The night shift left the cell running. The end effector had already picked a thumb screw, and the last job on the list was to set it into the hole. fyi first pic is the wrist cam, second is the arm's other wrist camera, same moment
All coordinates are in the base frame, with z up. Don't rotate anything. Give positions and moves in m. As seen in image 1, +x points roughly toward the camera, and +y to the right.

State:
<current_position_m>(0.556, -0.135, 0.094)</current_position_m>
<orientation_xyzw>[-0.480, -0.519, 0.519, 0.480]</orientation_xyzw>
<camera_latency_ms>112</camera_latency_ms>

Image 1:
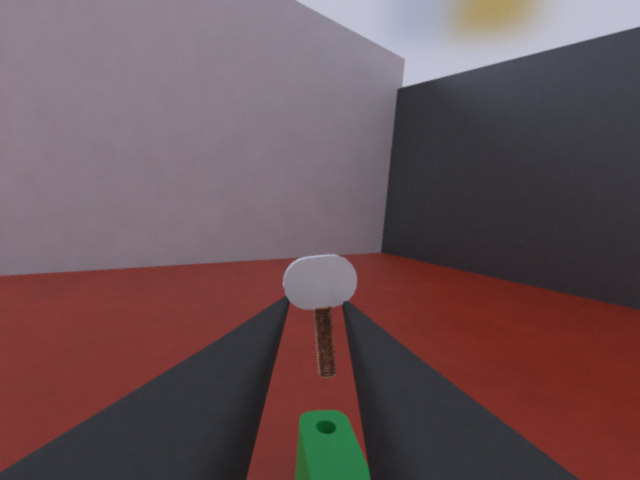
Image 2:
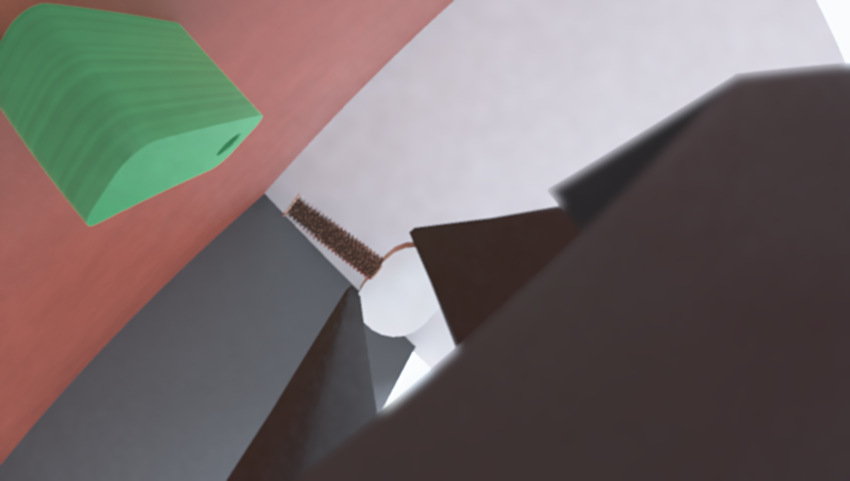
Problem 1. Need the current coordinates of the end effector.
(0.556, -0.135, 0.094)
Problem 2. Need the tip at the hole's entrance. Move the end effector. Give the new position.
(0.556, -0.134, 0.070)
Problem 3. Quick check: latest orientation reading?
[-0.480, -0.519, 0.519, 0.480]
